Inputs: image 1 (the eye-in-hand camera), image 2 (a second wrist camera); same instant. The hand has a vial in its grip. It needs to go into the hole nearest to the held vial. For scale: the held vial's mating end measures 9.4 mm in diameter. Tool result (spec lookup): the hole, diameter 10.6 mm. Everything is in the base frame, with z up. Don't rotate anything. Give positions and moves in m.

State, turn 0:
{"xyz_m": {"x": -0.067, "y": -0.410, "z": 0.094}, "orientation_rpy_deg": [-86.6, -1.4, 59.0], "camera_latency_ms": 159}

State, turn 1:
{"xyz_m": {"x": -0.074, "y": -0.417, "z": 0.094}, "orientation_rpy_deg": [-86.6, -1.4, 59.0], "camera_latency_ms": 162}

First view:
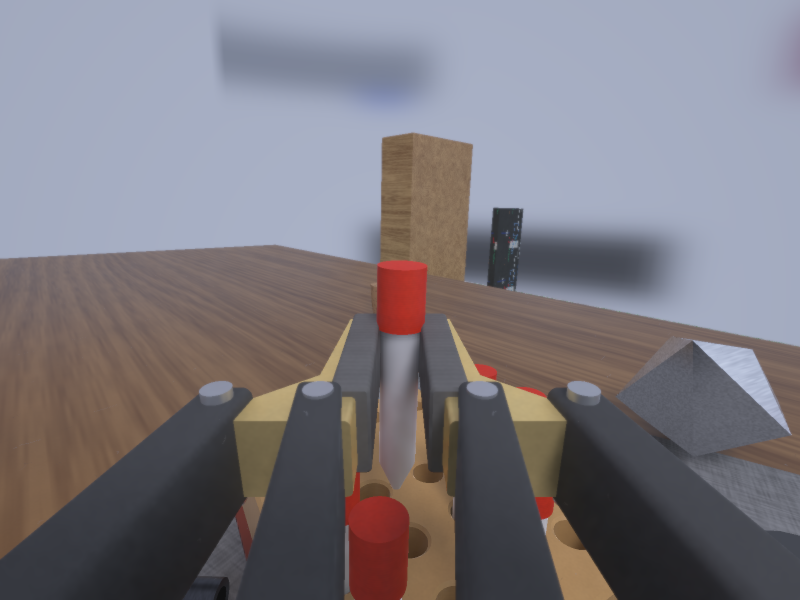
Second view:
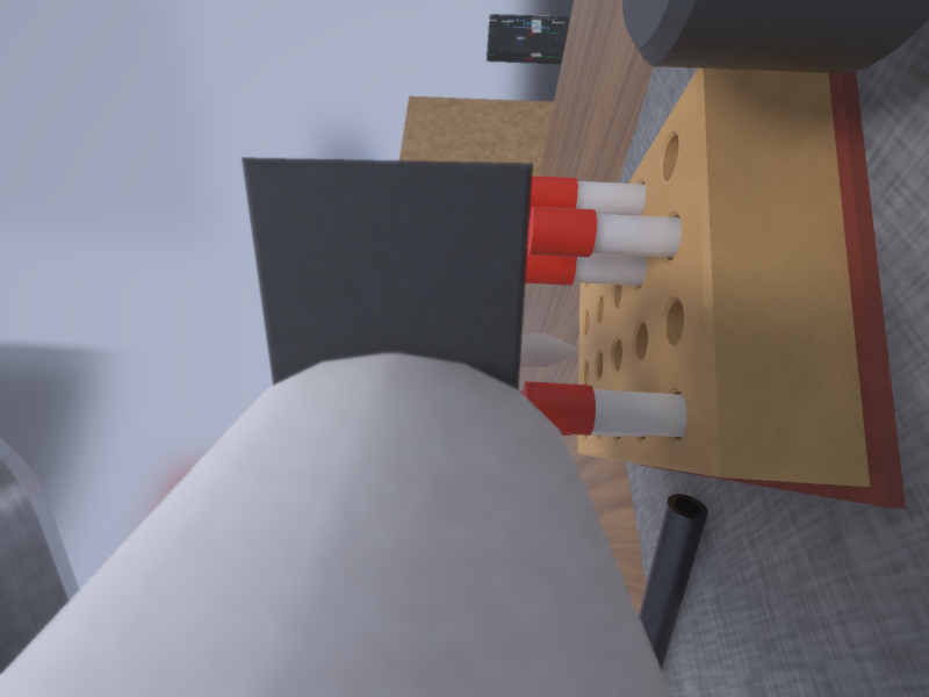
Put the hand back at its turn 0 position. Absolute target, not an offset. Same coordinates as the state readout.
{"x": -0.067, "y": -0.410, "z": 0.094}
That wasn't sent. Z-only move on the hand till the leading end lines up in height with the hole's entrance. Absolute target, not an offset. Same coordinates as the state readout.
{"x": -0.074, "y": -0.417, "z": 0.077}
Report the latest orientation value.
[-86.6, -1.4, 59.0]
